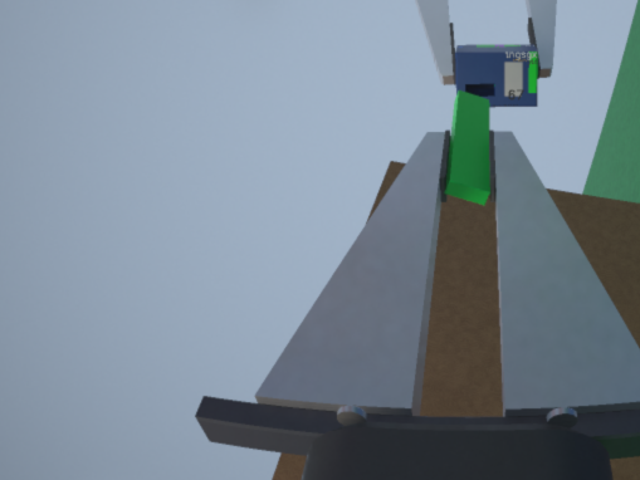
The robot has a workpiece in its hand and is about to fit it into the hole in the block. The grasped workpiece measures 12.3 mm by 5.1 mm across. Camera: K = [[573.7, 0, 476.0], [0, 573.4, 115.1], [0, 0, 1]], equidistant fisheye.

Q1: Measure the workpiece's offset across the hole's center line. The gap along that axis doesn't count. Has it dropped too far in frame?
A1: No
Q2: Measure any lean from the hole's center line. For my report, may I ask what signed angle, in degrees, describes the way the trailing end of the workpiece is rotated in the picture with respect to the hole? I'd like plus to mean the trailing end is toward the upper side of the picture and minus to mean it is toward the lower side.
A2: -11°
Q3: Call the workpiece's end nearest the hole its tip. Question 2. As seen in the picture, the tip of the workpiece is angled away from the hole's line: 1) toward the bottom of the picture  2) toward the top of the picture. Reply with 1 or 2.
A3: 2
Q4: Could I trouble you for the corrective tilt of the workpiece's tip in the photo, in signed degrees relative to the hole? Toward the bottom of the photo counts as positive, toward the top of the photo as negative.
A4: +11°
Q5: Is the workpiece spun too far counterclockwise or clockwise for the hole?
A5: Clockwise
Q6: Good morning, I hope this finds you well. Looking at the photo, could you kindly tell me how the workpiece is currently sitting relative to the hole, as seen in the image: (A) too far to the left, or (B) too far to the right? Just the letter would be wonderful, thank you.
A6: A
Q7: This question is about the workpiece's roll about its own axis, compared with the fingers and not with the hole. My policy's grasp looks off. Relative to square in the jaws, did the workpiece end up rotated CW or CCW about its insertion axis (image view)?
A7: CW
